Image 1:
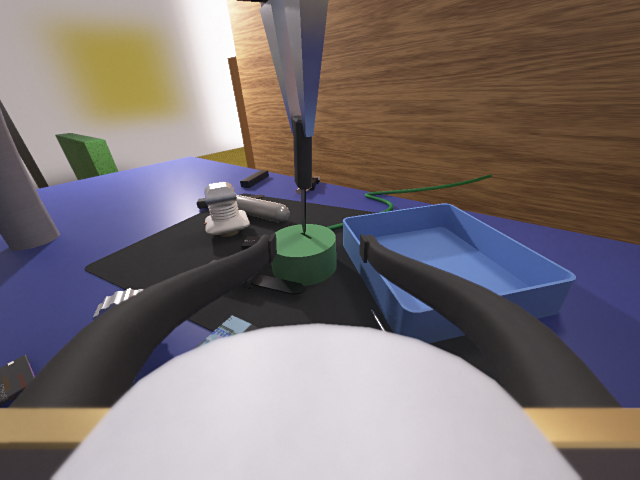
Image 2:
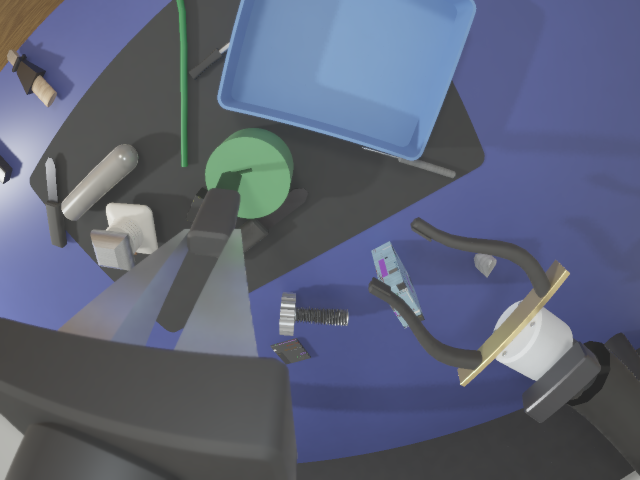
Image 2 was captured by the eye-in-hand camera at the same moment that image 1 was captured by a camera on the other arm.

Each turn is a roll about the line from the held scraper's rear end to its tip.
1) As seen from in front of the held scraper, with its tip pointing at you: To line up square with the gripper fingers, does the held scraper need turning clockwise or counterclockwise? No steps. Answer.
Clockwise
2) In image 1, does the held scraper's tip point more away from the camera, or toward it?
Away
